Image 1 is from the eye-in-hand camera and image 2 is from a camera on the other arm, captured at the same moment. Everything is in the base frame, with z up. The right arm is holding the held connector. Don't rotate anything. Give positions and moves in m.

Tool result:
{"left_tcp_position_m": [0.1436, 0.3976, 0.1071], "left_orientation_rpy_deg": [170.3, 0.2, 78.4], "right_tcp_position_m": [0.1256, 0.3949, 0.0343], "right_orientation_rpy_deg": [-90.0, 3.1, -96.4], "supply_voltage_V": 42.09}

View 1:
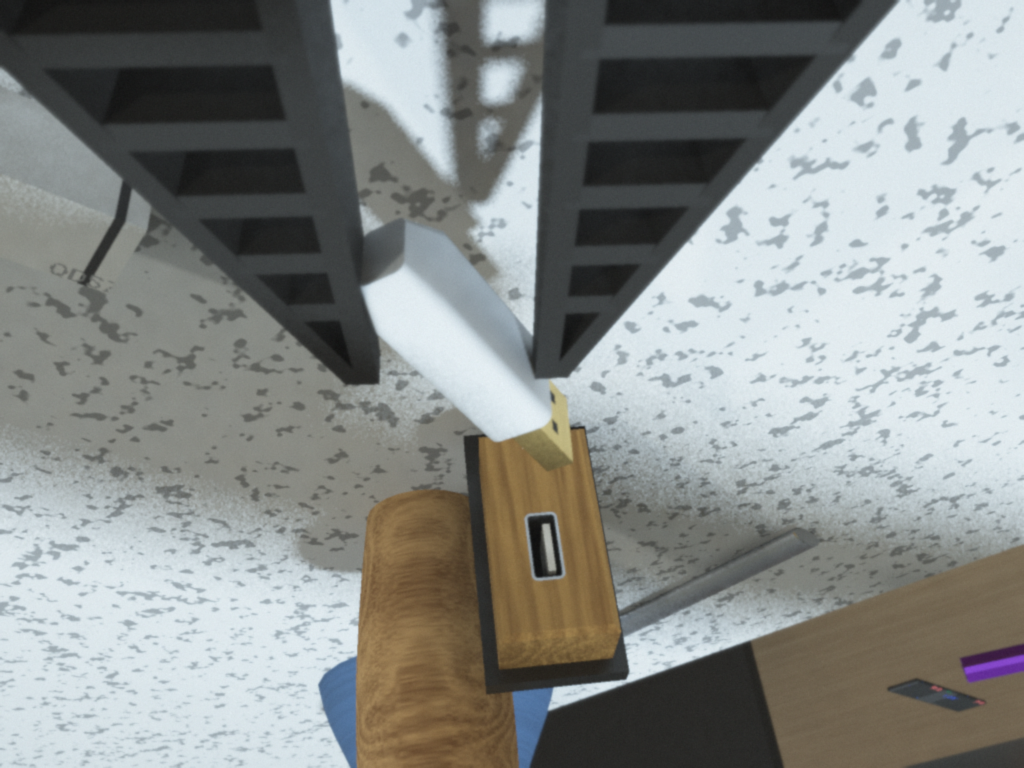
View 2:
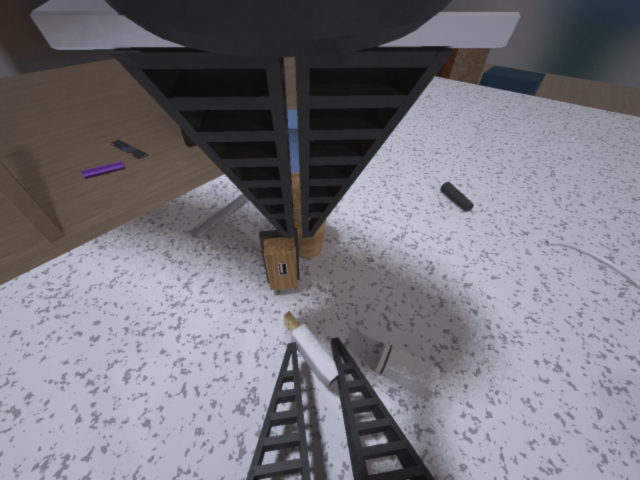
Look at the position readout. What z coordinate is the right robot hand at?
0.0343
